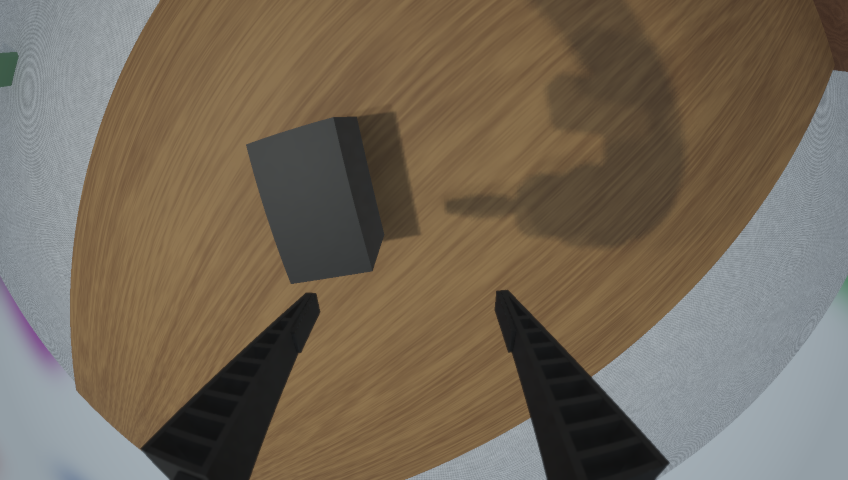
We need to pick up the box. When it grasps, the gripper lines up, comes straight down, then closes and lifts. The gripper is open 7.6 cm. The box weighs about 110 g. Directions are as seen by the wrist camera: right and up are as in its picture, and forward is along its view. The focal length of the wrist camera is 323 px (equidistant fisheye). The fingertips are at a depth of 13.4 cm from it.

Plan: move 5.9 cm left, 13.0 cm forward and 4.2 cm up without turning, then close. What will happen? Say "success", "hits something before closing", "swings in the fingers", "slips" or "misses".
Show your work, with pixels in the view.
Open fingertips: (302, 222) and (388, 219)
Their height above the table: 0.8 cm
Way in: clear.
The fingers overlap it by 6.0 cm from their tips.
Width at the pads: 6.4 cm
Once gripped, the pads press on it about 10° from head-on.
Weight: about 110 g
Center of mass: (322, 195), 3.0 cm horizontally from the middle of where it's gripped
The pads can hold that.
Answer: success

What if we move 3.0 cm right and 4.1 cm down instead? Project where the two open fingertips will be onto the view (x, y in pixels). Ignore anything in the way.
(389, 392) and (553, 382)

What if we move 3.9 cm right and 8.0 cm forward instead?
(413, 280) and (524, 277)

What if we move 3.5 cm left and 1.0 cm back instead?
(239, 302) and (411, 306)

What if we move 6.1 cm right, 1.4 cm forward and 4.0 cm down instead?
(454, 377) and (594, 363)
